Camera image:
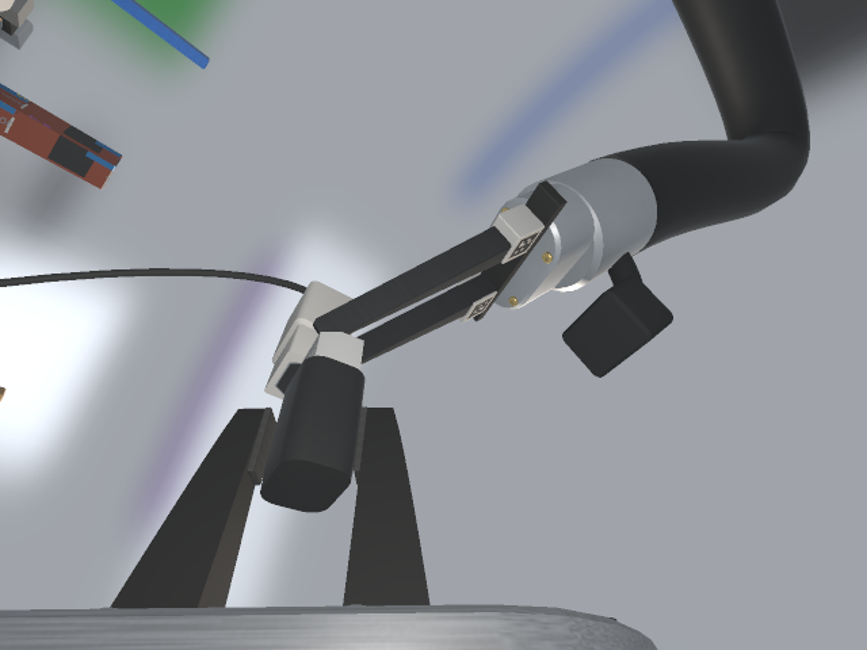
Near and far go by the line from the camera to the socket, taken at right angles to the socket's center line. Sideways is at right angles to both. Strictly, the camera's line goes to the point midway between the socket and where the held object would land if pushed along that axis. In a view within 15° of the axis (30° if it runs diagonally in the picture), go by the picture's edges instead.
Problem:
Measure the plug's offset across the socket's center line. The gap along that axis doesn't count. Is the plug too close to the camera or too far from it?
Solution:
Too close
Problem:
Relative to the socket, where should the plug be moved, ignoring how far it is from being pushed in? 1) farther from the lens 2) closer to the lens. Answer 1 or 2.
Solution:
1
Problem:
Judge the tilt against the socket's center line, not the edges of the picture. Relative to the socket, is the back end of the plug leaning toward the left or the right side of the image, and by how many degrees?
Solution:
Toward the right side, 3 degrees
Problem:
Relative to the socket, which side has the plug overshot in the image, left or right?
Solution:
Right
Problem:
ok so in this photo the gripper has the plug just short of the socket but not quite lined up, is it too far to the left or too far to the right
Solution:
too far to the right
